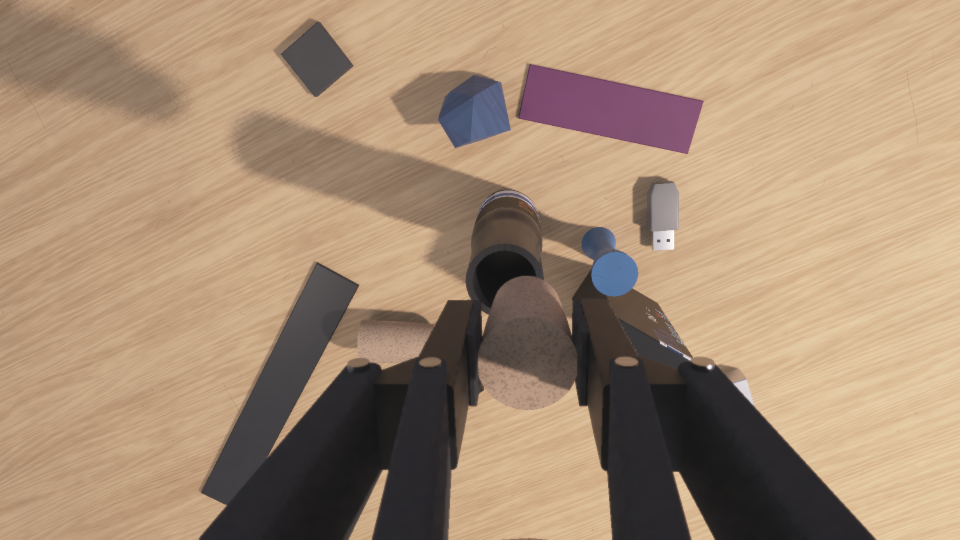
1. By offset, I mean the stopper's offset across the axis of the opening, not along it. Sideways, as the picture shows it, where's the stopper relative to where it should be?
Too far right
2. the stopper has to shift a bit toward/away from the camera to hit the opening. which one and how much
away, 5.0 mm
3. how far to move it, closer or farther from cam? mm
farther, 5.0 mm
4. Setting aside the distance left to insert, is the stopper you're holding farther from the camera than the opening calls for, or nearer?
Nearer
